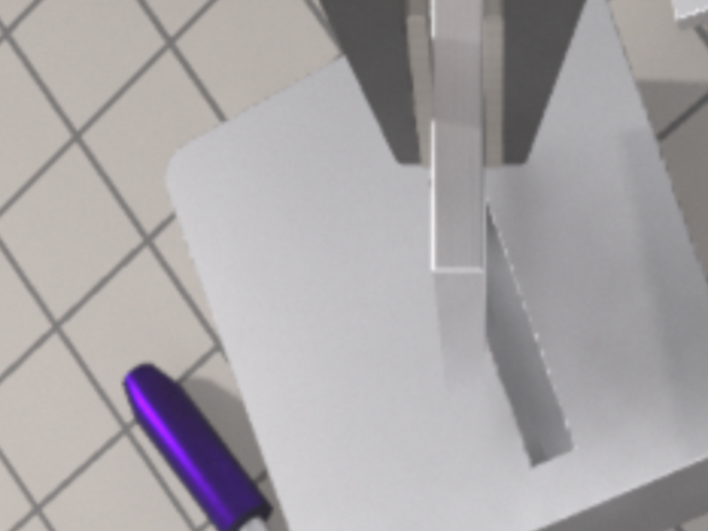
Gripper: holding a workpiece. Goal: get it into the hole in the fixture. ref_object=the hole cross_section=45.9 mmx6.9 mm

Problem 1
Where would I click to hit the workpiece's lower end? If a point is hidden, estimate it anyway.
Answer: (466, 241)
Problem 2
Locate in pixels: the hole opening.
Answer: (501, 313)
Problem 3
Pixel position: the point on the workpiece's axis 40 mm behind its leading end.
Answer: (458, 74)
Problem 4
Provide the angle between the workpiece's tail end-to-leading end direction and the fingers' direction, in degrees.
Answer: 0.0°
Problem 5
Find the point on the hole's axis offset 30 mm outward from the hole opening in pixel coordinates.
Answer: (443, 247)
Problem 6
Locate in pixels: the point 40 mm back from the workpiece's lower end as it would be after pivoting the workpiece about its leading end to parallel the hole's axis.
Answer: (368, 122)
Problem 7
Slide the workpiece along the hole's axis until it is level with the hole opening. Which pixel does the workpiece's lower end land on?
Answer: (492, 273)
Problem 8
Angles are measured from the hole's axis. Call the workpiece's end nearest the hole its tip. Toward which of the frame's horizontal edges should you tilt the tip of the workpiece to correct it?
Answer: Toward the top edge
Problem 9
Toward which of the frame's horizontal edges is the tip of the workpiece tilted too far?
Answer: Toward the bottom edge
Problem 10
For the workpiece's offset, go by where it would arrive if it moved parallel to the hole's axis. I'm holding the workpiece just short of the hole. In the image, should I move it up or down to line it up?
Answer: down
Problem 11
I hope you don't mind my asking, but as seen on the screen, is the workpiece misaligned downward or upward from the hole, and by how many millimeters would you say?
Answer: Upward, 5.9 mm
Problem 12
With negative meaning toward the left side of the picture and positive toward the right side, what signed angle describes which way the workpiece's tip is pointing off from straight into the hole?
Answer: -14.7°
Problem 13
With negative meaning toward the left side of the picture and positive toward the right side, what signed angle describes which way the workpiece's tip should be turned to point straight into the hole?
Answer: +14.7°
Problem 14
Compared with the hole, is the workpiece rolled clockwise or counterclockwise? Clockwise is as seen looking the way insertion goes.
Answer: clockwise
